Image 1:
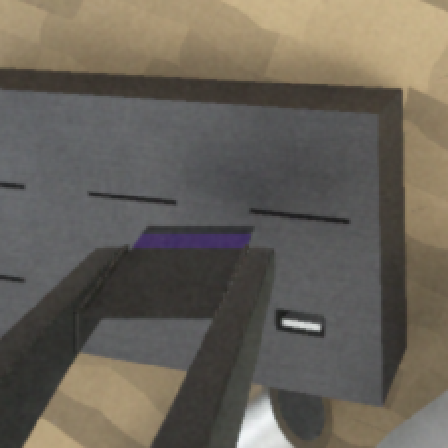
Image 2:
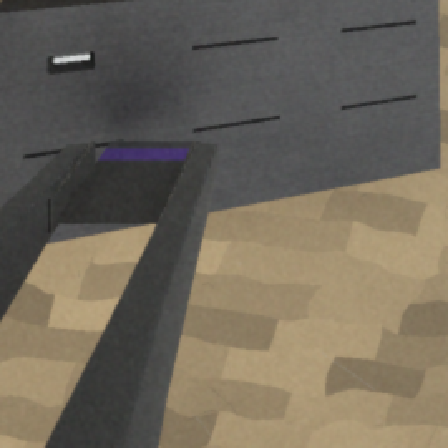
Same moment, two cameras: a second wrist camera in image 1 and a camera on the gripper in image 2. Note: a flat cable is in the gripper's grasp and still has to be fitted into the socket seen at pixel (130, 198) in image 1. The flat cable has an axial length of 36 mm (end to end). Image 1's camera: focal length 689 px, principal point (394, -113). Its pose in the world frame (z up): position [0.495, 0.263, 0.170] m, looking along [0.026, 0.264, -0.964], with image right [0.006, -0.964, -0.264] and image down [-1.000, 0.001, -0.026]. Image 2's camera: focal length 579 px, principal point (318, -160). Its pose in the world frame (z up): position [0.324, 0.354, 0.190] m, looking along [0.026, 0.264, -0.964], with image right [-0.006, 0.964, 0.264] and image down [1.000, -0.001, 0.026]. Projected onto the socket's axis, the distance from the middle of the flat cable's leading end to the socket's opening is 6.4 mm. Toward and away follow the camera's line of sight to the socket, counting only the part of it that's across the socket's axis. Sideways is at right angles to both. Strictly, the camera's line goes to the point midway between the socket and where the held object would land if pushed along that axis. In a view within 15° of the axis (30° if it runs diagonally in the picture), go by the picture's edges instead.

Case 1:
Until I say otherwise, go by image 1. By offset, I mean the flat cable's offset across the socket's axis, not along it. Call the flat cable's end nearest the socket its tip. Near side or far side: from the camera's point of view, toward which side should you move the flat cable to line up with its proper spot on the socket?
Far side

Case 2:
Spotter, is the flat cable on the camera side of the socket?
Yes

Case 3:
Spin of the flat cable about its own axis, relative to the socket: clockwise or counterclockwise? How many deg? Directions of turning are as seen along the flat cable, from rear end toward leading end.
1° clockwise

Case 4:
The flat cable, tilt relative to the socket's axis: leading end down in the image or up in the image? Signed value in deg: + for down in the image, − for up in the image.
-10

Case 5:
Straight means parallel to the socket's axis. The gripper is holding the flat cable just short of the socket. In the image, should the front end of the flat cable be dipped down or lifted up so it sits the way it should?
down

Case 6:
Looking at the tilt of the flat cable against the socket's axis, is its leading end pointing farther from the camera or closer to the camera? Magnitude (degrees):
11° farther

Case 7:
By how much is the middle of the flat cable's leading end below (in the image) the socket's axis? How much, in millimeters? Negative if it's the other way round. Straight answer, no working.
+16

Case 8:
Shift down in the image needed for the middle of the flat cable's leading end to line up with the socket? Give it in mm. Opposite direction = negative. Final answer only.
-16
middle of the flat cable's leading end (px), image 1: (201, 226)
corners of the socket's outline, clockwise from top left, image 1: (88, 192), (174, 201), (174, 205), (88, 196)
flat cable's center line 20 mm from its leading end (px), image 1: (174, 272)
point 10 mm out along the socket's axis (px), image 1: (105, 215)
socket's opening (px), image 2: (237, 124)
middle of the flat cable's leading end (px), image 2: (155, 142)
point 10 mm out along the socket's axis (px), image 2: (242, 141)
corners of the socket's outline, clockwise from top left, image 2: (194, 129), (279, 116), (279, 119), (194, 133)
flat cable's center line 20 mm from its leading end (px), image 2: (133, 182)
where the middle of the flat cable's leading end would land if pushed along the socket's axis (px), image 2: (155, 130)
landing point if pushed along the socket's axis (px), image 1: (214, 215)

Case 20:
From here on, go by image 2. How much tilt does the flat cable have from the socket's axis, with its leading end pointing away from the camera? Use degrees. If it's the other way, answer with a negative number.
+3

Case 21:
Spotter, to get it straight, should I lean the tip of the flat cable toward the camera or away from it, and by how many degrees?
Toward the camera, 3°
